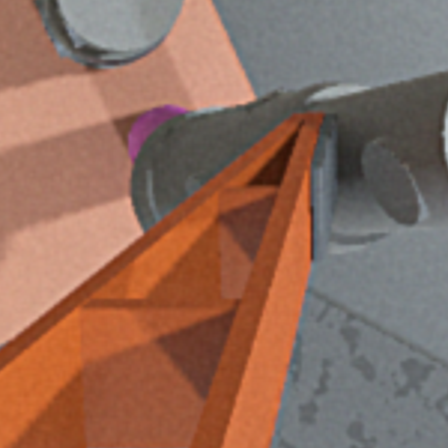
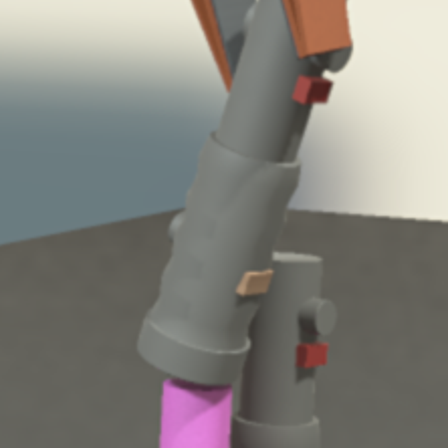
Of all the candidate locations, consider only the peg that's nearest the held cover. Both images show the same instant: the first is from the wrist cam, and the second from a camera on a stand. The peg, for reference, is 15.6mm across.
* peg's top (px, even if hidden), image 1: [194, 164]
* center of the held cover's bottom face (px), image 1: [203, 187]
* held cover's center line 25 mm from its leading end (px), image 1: [268, 177]
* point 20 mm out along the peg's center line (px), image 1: [205, 173]
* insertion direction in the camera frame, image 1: [-0.24, 0.01, 0.97]
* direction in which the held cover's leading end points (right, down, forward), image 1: [-0.50, 0.13, 0.85]
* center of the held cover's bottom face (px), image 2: [188, 360]
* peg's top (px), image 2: [197, 384]
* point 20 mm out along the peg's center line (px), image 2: [202, 296]
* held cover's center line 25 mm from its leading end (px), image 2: [220, 259]
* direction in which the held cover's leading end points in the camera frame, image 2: [-0.29, 0.91, 0.29]
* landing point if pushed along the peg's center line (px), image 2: [186, 385]
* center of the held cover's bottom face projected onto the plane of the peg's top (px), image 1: [200, 184]
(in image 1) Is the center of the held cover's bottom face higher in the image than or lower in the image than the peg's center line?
lower
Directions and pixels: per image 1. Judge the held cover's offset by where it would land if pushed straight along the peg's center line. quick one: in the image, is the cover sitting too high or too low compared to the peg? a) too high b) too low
b
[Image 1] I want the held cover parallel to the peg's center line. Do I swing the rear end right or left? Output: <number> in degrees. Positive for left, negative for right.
17
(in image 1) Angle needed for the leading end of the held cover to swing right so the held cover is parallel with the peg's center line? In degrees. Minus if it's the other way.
17
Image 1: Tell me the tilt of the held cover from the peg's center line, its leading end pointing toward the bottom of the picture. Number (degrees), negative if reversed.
7
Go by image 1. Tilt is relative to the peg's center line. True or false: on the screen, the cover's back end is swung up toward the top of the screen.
True
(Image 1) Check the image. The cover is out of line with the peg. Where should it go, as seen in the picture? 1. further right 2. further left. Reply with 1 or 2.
2
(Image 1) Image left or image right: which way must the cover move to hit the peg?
Image left
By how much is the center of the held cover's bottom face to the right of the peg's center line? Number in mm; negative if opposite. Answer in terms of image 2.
-2.5
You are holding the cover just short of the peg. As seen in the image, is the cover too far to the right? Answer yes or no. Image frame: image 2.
No
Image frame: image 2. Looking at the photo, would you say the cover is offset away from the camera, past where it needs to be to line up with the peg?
No
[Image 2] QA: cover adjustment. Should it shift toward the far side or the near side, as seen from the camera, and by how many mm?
Far side, 2.3 mm
